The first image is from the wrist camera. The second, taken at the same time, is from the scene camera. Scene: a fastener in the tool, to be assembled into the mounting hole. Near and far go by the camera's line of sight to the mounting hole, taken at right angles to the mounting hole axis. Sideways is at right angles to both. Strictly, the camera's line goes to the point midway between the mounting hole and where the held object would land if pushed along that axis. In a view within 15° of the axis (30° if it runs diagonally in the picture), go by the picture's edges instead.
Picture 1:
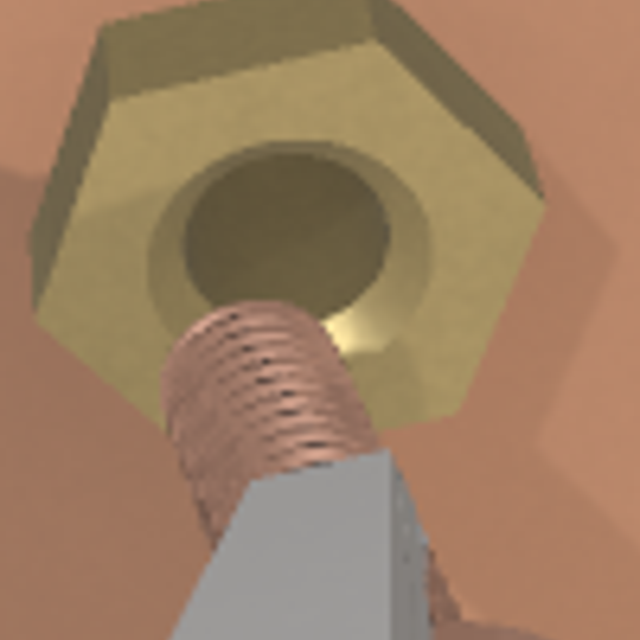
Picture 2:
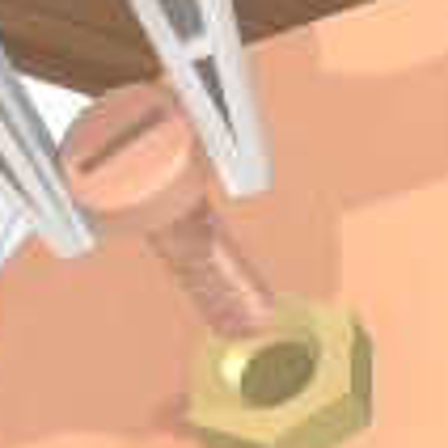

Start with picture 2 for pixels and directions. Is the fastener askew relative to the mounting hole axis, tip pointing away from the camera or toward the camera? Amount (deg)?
Away, 7 degrees
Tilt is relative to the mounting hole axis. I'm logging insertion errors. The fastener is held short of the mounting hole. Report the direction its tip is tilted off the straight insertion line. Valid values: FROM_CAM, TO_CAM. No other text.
FROM_CAM
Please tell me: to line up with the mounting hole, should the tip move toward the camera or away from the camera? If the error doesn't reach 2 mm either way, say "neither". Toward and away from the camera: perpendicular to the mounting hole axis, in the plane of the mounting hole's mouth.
Toward
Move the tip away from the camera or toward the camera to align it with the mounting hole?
Toward
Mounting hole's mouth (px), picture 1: [290, 263]
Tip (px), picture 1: [248, 377]
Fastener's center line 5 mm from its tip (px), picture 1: [274, 441]
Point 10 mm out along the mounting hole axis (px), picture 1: [315, 395]
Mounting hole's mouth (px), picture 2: [270, 365]
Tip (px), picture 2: [244, 312]
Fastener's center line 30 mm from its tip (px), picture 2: [140, 166]
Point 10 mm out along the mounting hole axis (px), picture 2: [237, 313]
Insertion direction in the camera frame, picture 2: [0.36, 0.55, 0.76]
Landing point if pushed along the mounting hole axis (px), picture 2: [267, 348]
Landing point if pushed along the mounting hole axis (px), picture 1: [234, 287]
